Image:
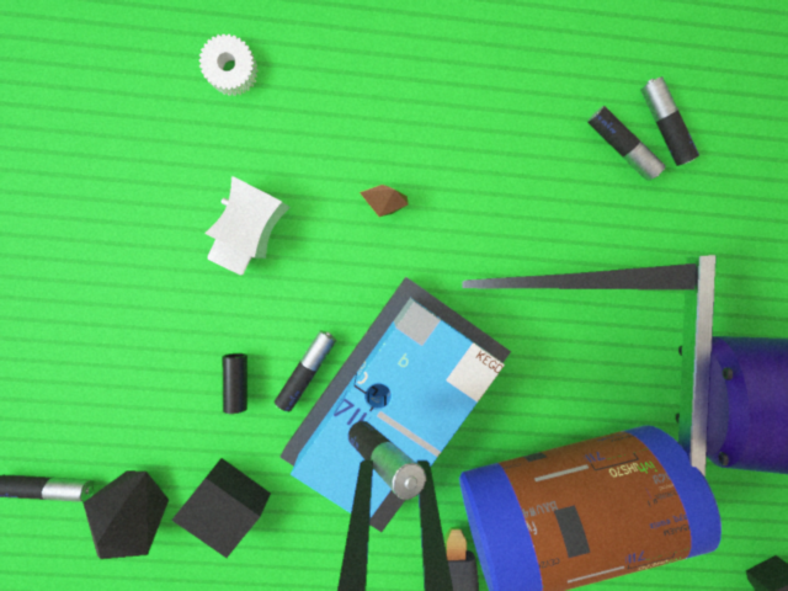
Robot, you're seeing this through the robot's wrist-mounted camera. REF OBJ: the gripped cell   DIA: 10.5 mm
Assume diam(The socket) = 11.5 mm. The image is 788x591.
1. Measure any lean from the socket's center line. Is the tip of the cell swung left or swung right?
It's swung left.
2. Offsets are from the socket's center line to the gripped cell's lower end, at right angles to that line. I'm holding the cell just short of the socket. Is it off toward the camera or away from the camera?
It's off away from the camera.
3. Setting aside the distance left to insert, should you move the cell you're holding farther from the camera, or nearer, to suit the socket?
Nearer
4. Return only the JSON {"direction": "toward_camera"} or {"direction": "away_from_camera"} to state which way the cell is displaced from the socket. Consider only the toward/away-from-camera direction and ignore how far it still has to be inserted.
{"direction": "away_from_camera"}
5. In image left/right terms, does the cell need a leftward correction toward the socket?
No
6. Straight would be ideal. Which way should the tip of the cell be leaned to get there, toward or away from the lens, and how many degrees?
Toward the lens, 5°
